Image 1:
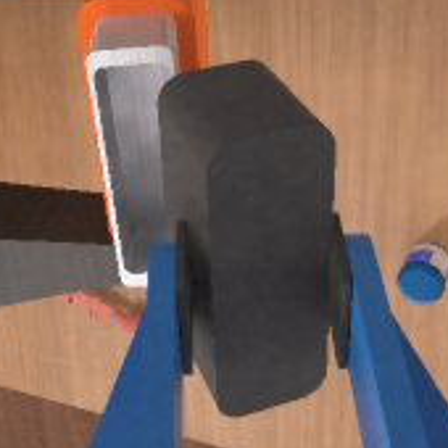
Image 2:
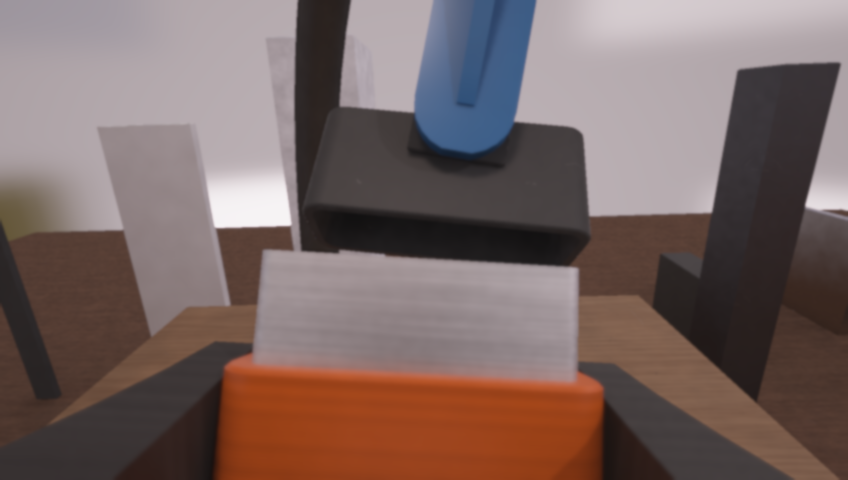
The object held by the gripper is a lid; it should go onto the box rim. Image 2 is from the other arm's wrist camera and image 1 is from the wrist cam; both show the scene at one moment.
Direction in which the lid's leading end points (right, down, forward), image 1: [-0.34, -0.48, 0.81]
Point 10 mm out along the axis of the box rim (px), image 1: x=141, y=206
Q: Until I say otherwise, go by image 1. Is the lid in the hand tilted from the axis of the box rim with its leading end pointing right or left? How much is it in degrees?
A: 19° left
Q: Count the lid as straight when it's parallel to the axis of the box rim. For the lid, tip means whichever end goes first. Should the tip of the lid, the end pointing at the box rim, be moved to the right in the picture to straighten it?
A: Yes
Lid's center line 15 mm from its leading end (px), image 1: x=254, y=256
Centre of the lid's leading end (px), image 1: x=219, y=204
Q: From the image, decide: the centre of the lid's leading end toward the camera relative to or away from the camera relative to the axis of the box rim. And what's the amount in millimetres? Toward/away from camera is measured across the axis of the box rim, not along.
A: 2 mm away
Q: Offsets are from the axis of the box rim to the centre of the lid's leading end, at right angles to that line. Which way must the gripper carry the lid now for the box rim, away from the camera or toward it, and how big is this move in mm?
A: Toward the camera, 2 mm.
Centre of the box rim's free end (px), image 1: x=145, y=174
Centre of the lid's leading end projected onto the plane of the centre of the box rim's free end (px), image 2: x=441, y=267
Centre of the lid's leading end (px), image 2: x=442, y=241
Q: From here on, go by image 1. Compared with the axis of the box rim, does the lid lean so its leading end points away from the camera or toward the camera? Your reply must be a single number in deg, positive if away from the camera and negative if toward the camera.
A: -1
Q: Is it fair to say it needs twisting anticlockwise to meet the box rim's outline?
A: Yes
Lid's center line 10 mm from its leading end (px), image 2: x=447, y=195
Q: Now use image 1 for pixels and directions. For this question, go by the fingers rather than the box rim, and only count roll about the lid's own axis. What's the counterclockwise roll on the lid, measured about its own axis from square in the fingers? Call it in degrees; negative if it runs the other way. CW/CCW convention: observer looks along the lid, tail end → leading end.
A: -1
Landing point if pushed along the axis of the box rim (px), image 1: x=219, y=189
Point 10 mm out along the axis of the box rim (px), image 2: x=424, y=198
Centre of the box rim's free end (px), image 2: x=421, y=262
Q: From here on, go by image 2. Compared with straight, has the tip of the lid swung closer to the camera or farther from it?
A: closer
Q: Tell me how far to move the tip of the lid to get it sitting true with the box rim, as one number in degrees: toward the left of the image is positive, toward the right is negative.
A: -3°
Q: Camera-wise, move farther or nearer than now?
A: Nearer
